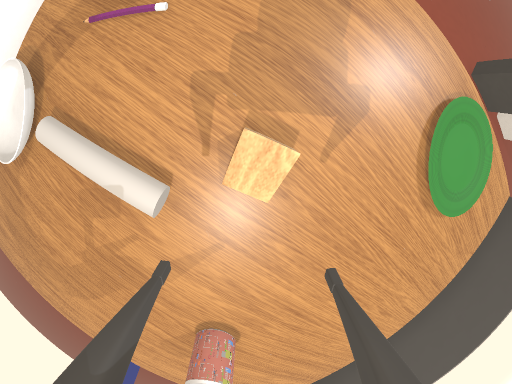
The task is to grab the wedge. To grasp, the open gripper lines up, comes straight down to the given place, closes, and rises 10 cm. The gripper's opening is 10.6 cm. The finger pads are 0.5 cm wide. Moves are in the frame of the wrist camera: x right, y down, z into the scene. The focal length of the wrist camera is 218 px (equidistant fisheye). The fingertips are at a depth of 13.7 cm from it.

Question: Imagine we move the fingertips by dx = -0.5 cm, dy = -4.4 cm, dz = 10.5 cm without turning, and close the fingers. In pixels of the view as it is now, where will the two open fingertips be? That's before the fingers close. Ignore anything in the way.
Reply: (199, 197) and (293, 202)

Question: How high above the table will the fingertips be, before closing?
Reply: 0.6 cm

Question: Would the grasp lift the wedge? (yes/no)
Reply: no

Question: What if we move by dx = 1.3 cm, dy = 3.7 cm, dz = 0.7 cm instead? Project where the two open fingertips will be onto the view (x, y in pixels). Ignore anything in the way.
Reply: (195, 308) and (333, 310)

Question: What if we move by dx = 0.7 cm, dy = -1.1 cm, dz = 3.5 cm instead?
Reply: (193, 239) and (320, 244)

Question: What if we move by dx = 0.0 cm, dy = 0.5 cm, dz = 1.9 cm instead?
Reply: (180, 264) and (317, 270)

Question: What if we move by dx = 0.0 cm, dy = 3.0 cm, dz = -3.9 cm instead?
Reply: (154, 332) and (338, 340)

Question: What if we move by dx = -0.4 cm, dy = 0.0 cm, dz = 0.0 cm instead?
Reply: (165, 265) and (319, 272)

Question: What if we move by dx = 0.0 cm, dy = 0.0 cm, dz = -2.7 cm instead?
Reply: (154, 279) and (338, 288)

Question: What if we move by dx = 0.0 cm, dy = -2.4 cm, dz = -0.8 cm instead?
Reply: (163, 234) and (331, 242)

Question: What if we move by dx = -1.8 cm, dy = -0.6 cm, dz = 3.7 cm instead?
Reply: (167, 243) and (291, 251)
